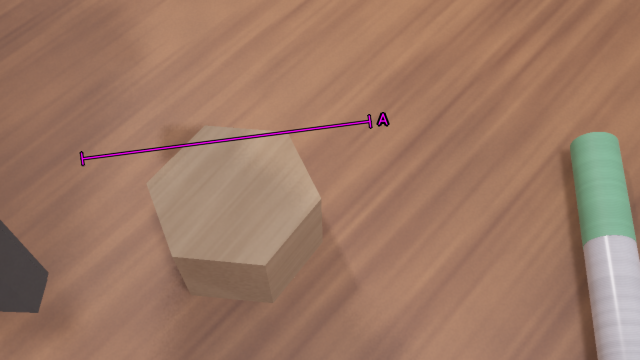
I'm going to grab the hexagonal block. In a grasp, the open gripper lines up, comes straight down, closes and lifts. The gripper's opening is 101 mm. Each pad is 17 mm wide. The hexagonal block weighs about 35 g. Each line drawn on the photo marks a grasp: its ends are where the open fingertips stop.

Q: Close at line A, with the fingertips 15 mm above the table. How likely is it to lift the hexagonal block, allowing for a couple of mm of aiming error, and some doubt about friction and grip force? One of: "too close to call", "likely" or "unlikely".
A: unlikely
